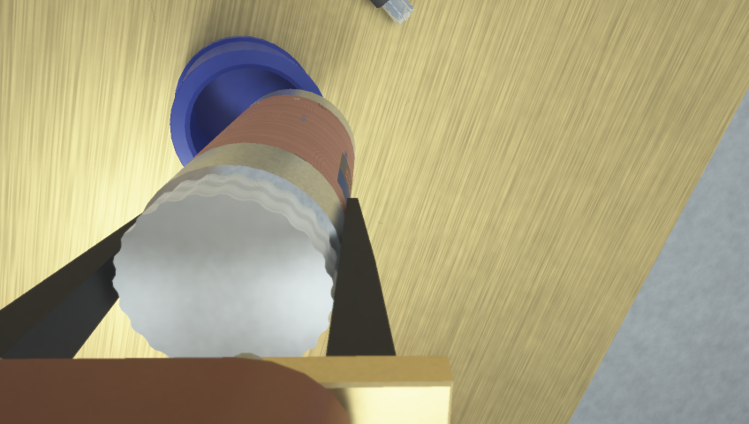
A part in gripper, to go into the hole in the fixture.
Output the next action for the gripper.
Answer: Tilt the part's back end 16° to the right, pivoting on its leading end. Move the part 16.8 mm to the left and 4.4 mm toward the top of the picture. Then guide it straight in.
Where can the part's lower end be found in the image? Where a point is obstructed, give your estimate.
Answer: x=296, y=148
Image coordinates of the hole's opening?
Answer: x=254, y=131
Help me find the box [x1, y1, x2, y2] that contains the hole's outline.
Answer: [190, 68, 313, 187]
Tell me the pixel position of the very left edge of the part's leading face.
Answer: x=242, y=147
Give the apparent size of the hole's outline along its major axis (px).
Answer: 124
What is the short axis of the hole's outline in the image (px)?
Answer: 118
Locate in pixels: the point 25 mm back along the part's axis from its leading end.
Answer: x=287, y=166
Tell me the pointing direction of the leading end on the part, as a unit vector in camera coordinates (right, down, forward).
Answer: [0.00, -0.42, 0.91]
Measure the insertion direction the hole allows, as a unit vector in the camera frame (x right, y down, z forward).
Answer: [-0.28, -0.39, 0.88]
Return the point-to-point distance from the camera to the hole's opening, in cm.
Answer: 22.9 cm
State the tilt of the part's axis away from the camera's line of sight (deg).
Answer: 19
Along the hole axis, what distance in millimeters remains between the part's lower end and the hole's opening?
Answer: Can't tell exactly when looking along the axis: roughly 13 to 37 mm. A side view would settle it.
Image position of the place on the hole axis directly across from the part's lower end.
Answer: x=256, y=141
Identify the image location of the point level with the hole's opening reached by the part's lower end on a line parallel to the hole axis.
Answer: x=291, y=137
